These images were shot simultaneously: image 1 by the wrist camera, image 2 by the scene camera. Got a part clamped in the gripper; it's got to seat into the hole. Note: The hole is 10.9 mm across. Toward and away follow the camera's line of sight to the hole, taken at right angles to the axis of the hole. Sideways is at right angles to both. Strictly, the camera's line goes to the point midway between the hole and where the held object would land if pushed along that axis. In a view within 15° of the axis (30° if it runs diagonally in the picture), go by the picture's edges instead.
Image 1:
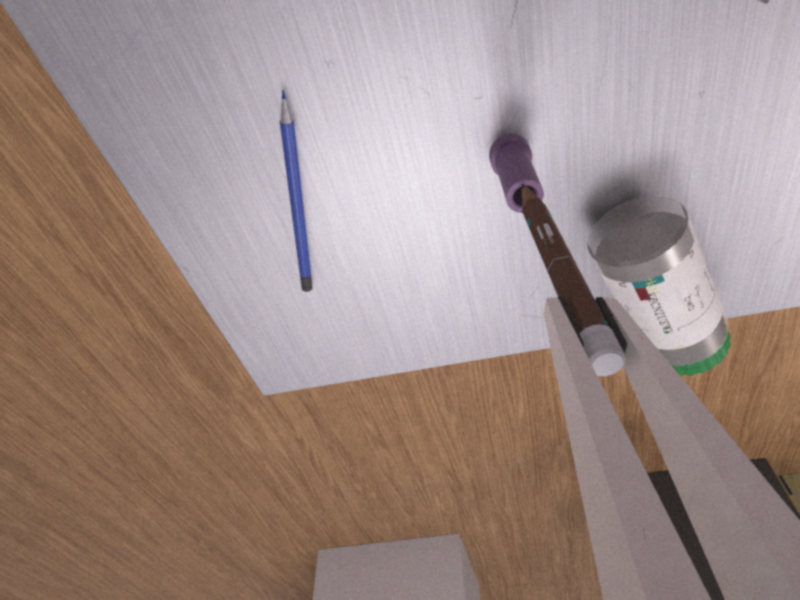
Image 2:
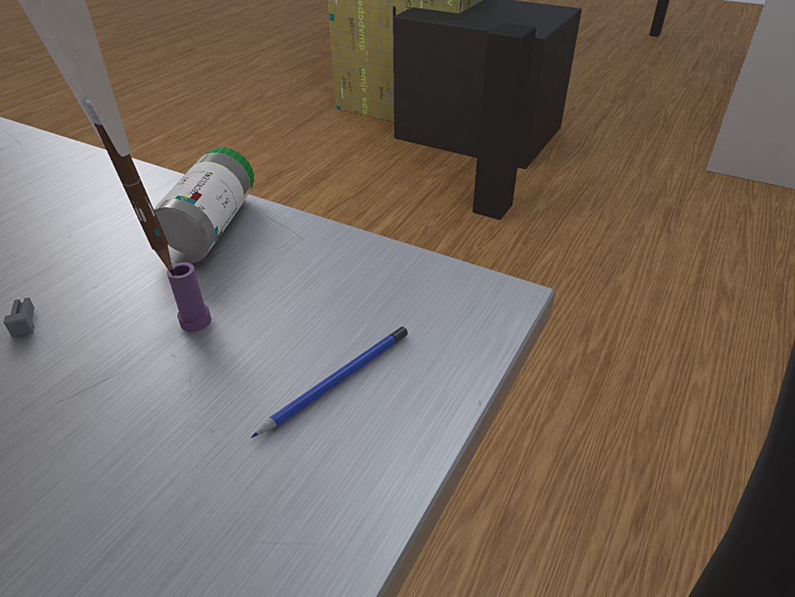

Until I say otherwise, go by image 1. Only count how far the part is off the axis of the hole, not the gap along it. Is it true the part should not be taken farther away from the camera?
No

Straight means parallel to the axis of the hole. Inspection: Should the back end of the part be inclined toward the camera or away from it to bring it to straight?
The back end should be inclined 5° away from the camera.

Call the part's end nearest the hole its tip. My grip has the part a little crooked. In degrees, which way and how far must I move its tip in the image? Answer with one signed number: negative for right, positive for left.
-2°
